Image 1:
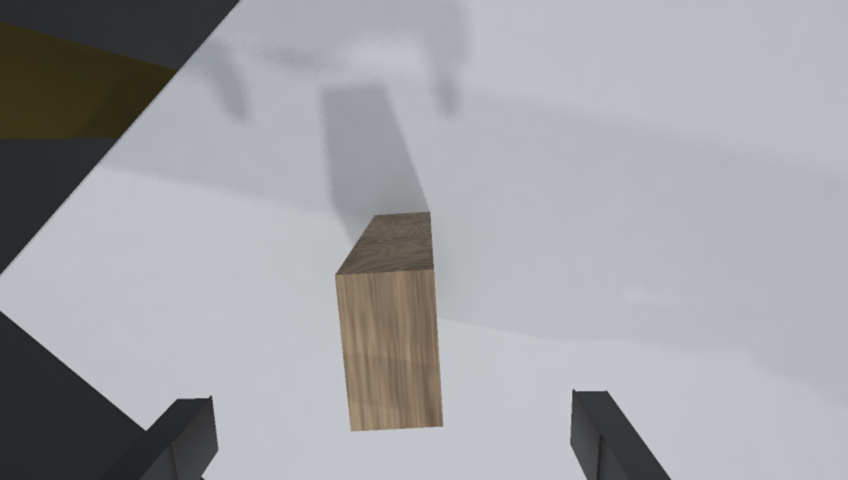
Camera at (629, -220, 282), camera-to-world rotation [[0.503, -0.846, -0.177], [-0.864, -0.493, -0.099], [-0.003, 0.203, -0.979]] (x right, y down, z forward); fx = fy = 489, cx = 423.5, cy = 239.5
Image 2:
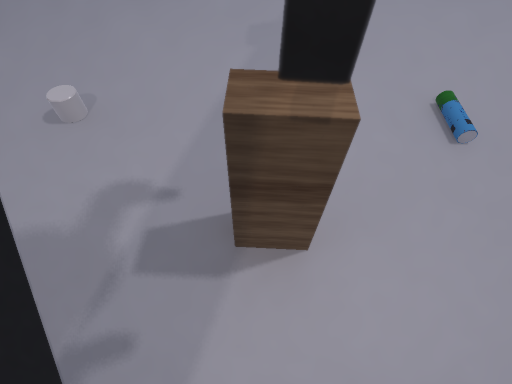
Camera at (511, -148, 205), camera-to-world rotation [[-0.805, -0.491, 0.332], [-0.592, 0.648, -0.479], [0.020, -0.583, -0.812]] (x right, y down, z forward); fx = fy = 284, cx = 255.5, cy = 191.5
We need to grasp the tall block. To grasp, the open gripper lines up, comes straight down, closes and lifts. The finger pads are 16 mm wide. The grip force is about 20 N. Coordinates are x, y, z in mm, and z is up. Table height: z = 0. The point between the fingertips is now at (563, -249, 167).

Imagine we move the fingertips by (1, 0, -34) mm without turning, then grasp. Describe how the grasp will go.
The fingers miss it, and close on air.

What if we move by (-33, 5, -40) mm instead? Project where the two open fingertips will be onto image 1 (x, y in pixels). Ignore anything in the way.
(211, 424) and (474, 420)

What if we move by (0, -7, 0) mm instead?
(240, 435) and (594, 429)

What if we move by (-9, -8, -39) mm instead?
(271, 389) and (542, 384)

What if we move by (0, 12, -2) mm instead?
(178, 397) and (530, 391)

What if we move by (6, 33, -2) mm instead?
(111, 342) and (474, 335)
